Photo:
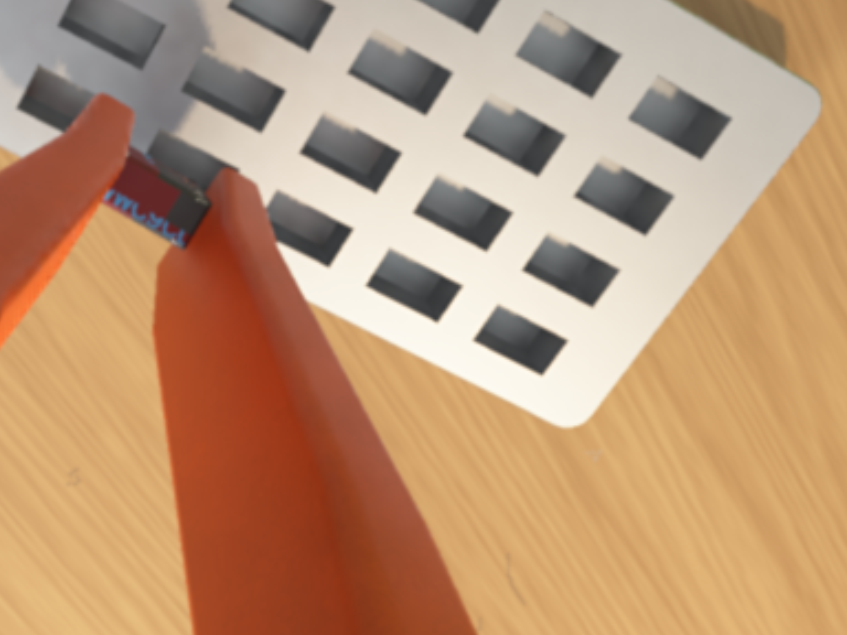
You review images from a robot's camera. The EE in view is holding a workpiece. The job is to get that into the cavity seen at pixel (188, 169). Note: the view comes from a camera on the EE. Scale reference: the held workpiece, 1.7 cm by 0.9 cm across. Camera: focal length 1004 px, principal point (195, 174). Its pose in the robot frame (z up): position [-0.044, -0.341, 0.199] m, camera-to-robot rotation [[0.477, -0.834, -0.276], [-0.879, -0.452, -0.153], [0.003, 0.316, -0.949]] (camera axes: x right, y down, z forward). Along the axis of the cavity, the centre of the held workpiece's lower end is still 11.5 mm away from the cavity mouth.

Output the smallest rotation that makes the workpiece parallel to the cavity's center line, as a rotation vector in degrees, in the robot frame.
[0, -13, 0]
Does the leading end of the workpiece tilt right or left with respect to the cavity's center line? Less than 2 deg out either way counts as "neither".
Left
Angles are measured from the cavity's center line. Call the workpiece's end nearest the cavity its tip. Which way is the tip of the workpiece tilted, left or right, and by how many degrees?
Left, 5 degrees
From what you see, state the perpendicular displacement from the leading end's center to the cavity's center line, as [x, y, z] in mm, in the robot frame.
[2.6, -7.3, 0.0]
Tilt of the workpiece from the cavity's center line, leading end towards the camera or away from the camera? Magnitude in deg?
12 deg away
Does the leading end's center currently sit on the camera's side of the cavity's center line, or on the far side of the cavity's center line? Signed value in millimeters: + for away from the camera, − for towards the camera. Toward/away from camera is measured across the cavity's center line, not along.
-0.6
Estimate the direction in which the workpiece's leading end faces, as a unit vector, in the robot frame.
[-0.22, 0.00, -0.98]
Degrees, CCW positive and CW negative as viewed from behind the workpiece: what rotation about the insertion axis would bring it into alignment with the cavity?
3°
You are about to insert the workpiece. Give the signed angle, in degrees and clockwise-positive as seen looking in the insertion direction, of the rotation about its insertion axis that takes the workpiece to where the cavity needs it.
-3°
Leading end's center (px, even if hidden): (146, 183)
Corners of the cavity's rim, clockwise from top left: (160, 127), (240, 169), (216, 211), (136, 170)
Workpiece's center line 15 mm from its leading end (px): (151, 195)
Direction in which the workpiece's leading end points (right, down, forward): [-0.10, -0.13, 0.99]
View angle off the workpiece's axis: 8 deg
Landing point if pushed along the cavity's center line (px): (149, 164)
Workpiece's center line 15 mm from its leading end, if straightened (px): (142, 211)
